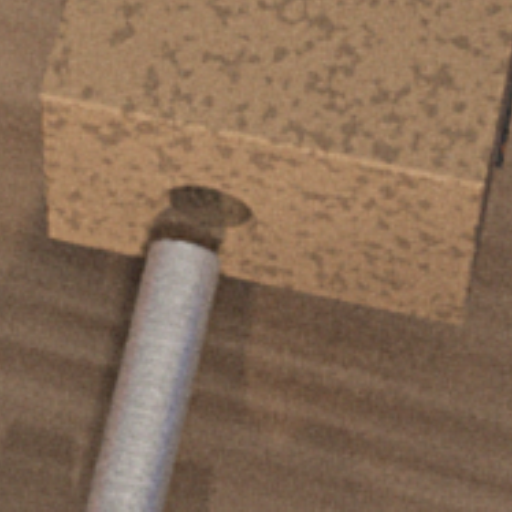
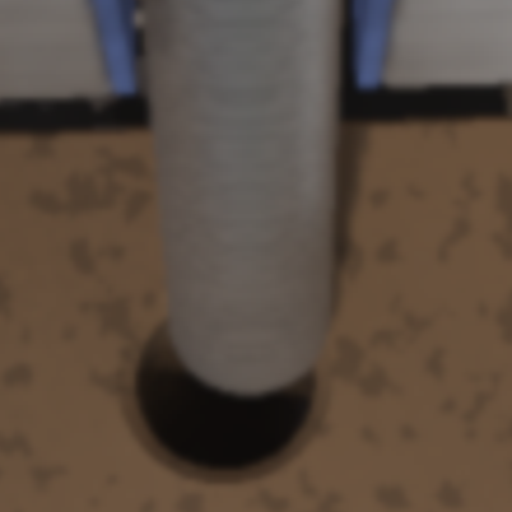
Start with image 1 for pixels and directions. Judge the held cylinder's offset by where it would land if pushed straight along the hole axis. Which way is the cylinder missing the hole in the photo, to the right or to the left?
It's missing it to the left.
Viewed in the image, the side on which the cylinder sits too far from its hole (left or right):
Left
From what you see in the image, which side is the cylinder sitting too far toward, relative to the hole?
The left
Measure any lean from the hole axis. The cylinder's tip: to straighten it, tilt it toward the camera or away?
Away, by 8.6°.
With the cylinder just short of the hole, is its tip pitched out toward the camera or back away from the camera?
Out toward the camera
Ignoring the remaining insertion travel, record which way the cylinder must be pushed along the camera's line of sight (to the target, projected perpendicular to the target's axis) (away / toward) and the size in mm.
Toward, 2 mm
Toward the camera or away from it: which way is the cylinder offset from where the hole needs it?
Away
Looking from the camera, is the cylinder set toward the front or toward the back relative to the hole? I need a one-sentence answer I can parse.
It is set toward the back.
